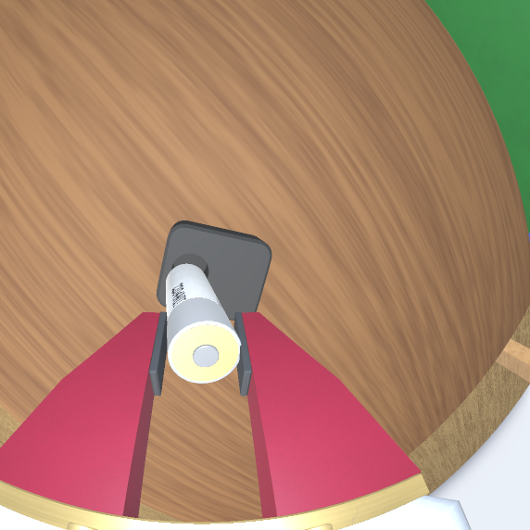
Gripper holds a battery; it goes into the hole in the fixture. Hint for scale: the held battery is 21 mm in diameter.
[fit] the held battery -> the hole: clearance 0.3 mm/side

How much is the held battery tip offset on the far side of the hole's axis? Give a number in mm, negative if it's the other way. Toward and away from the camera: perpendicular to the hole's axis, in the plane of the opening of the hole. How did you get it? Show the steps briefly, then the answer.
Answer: Tip at (186, 283), hole at (190, 271)
Gap along the axis ≈ 19.2 mm
Pushed straight in, it lands at (186, 273)
Its miss has a component of 1.4 px to the far side
Scale that way ≈ 1.67 px/mm
Offset = 1.4 / 1.67 = 0.8 mm
Answer: 0.8
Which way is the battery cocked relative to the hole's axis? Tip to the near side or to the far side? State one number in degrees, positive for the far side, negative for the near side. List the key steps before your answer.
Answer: If it were straight, the battery would be seen about 18° from end-on
It's seen about 17° from end-on
Its rear end leans 18 - 17 = 1° to the near side, so its tip points to the far side
Answer: 1
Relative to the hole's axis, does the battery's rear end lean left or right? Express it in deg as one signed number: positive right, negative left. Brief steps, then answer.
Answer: Tip at (186, 283)
50 mm back along its center line: (197, 325)
If it were straight, that would be at (185, 328)
The difference has a component of 12.4 px right
At about 2.92 px/mm, that's 12.4 / 2.92 = 4.2 mm
Its rear end leans asin(4.2 / 50) = 5° that way, so its tip points left
Answer: 5
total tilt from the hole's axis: 5°
